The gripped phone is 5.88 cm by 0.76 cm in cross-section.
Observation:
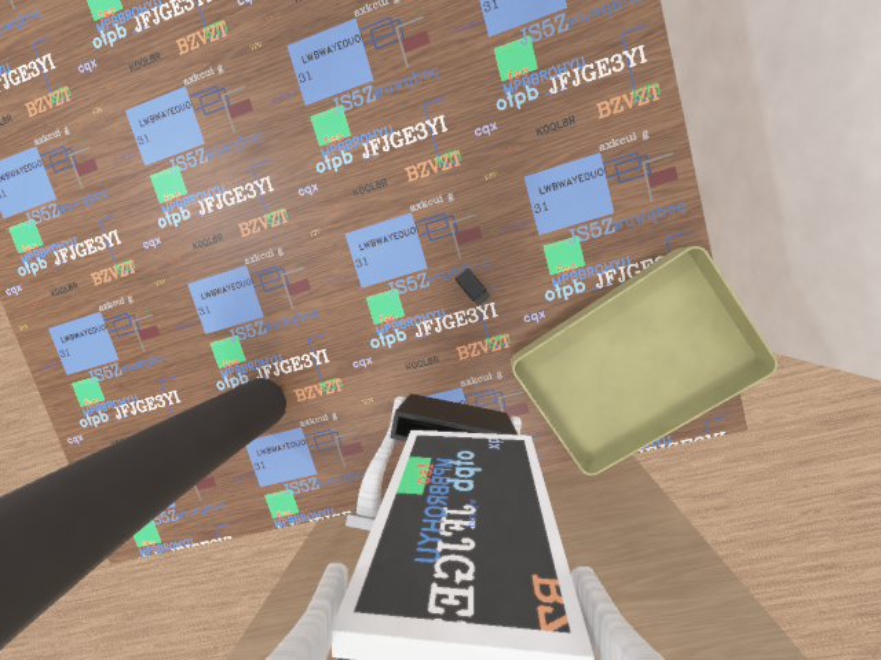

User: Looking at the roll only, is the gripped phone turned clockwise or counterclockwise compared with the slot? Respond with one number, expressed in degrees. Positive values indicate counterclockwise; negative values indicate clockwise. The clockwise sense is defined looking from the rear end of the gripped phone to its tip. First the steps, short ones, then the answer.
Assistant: Across its tip, its midline runs from [411, 437] to [530, 442]
Matched to the slot, that would run from [411, 427] to [529, 452]
So it's rolled about 10° counterclockwise
So: 10
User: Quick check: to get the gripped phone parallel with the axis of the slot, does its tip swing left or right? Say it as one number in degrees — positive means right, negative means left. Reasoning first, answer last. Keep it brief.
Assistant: Tip at [469, 439]
50 mm back along its center line: [466, 504]
If it were straight, that would be at [472, 478]
The difference has a component of 5.0 px left
At about 2.77 px/mm, that's 5.0 / 2.77 = 1.8 mm
Its rear end leans asin(1.8 / 50) = 2° that way, so its tip points right
So: -2
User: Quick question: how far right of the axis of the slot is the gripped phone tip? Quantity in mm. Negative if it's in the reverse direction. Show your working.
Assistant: Tip at [469, 439], slot at [453, 437]
Gap along the axis ≈ 9.2 mm
Pushed straight in, it lands at [469, 434]
Its miss has a component of 15.7 px right
Scale that way ≈ 1.93 px/mm
Offset = 15.7 / 1.93 = 8.1 mm
So: 8.1
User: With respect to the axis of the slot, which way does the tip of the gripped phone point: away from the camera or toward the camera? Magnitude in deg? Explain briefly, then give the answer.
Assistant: If it were straight, the gripped phone would be seen about 16° from end-on
It's seen about 27° from end-on
Its rear end leans 27 - 16 = 11° away from the camera, so its tip points toward the camera
So: 11 deg toward
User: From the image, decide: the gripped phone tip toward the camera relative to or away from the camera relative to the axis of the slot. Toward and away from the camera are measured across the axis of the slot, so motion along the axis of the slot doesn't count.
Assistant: Toward
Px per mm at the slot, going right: 1.9
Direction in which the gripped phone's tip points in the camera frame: [0.10, -0.19, 0.98]
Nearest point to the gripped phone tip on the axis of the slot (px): [453, 442]
